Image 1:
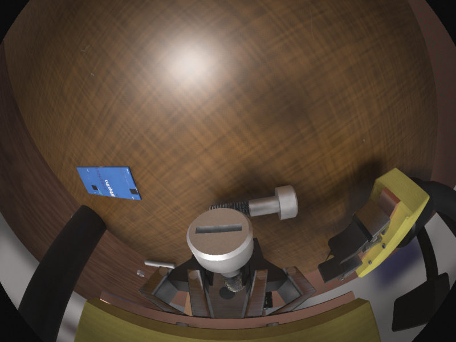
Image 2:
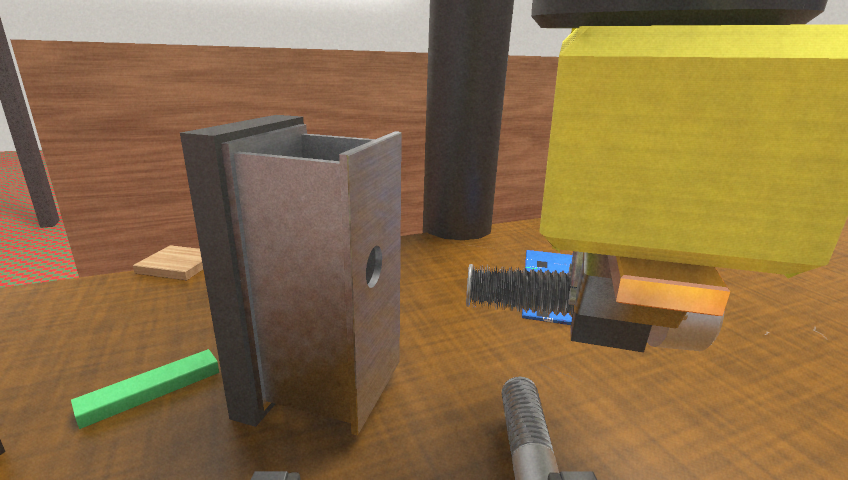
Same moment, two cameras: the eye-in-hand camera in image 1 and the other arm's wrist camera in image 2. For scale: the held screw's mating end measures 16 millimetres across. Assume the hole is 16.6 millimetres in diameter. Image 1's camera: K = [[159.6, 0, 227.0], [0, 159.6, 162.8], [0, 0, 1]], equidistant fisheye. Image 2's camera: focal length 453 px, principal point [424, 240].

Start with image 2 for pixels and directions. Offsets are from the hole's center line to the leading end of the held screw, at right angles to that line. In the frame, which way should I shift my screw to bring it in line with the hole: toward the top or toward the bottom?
top

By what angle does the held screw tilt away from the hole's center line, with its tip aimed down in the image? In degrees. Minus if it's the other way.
4

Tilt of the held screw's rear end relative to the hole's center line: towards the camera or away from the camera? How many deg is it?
away, 8°

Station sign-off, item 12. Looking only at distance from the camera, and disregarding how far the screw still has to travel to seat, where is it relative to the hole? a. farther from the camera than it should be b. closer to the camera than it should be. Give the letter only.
b

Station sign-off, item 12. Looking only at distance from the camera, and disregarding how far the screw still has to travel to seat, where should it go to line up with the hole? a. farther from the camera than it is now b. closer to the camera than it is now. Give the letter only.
a
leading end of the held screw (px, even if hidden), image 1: [235, 283]
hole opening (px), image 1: [227, 292]
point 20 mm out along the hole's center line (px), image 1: [227, 287]
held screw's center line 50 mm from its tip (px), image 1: [227, 257]
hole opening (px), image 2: [374, 266]
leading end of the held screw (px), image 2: [467, 285]
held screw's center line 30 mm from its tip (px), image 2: [554, 292]
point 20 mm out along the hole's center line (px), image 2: [423, 274]
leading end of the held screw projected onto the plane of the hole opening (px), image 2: [368, 269]
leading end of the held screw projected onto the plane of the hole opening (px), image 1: [233, 294]
